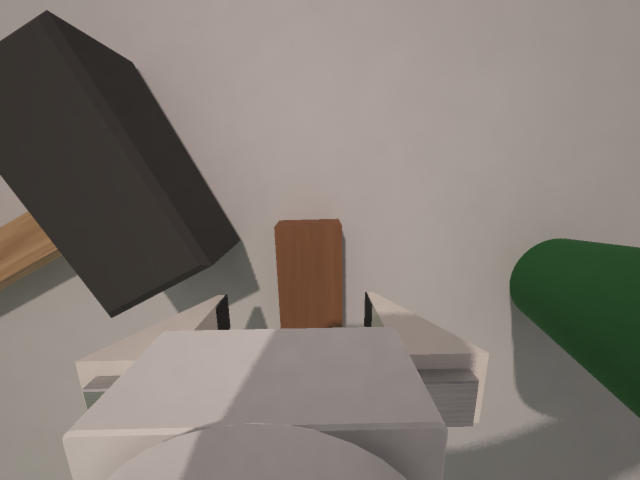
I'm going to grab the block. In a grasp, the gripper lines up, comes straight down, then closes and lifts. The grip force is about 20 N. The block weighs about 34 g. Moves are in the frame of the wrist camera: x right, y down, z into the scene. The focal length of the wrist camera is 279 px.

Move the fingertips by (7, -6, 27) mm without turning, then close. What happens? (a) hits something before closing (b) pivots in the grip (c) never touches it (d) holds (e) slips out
d
